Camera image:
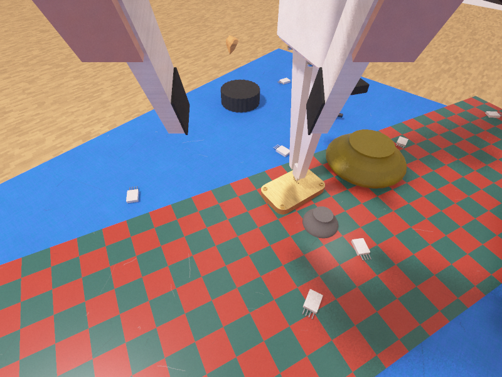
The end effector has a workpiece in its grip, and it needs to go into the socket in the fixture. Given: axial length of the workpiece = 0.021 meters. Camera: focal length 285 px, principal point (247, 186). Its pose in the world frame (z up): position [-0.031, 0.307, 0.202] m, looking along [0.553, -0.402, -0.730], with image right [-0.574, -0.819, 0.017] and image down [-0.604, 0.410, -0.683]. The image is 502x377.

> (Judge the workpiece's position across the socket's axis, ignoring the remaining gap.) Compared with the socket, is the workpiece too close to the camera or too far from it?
Too close
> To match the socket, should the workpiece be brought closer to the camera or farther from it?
Farther
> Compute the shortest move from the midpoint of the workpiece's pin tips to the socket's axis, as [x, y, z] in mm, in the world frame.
[0.7, -2.6, 0.0]
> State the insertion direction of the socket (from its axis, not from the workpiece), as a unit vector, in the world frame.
[0.00, 0.00, -1.00]
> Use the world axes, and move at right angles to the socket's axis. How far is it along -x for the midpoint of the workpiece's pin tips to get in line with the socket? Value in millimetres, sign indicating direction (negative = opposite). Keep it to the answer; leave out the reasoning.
-0.7
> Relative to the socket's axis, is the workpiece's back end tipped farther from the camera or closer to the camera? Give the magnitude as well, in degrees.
Unclear from this view: somewhere between 10° closer and 33° farther. A closer look or another angle would help.
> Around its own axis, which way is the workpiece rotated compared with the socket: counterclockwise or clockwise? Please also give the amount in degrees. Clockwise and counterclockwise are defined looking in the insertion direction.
Unclear from this view: somewhere between 46° clockwise and 3° clockwise. A closer look or another angle would help.
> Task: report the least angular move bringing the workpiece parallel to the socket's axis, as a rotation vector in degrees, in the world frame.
[1, 3, 0]
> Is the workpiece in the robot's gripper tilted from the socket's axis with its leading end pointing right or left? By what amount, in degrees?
Hard to tell from this view: probably between 27° left and 9° right. A closer look or another angle would help.
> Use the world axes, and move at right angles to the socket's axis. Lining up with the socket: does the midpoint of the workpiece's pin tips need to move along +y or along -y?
-y
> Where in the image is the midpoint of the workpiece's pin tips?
(295, 180)
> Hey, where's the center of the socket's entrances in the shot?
(296, 181)
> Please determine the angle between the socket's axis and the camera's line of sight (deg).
45
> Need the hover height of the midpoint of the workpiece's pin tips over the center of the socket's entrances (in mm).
3.1
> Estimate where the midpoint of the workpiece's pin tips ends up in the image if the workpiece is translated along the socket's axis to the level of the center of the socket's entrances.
(294, 182)
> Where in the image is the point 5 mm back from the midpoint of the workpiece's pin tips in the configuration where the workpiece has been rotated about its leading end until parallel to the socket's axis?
(295, 177)
